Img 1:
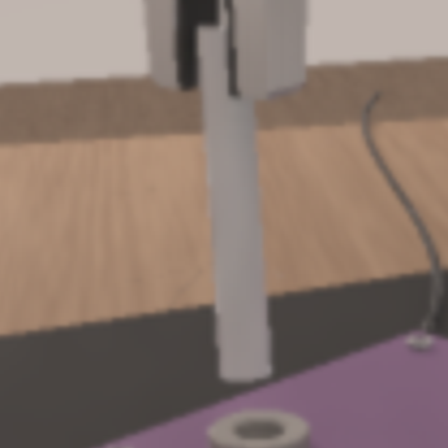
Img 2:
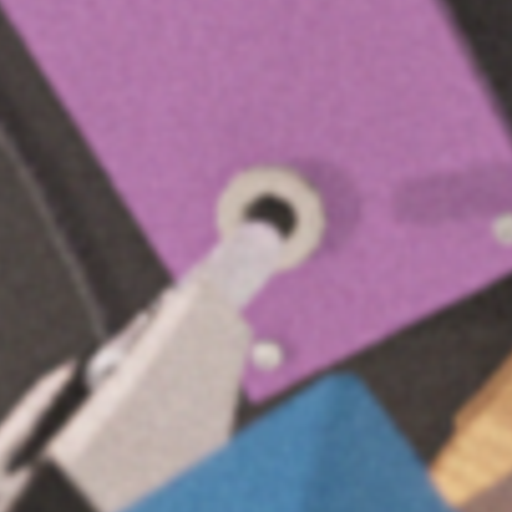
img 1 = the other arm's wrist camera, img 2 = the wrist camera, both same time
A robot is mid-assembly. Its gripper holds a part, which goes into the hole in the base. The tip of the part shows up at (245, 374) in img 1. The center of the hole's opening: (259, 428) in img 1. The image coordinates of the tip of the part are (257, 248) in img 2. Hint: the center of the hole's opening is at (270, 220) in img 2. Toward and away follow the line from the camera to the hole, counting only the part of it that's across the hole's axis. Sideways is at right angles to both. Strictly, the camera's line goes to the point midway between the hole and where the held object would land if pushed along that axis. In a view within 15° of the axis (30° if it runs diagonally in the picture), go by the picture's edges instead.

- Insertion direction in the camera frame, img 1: [0.06, 0.94, 0.33]
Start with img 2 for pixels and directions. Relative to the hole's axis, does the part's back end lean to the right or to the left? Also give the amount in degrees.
Left, 7.9 deg
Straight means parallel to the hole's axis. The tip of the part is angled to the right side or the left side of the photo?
It is angled to the right side.
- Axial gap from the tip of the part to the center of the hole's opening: 8 mm
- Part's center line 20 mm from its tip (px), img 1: (236, 230)
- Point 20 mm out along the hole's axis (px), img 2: (250, 265)
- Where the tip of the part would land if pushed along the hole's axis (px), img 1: (247, 427)
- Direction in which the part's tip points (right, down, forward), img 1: [0.08, 0.98, 0.18]
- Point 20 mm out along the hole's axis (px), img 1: (254, 290)
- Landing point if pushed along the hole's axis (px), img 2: (265, 231)
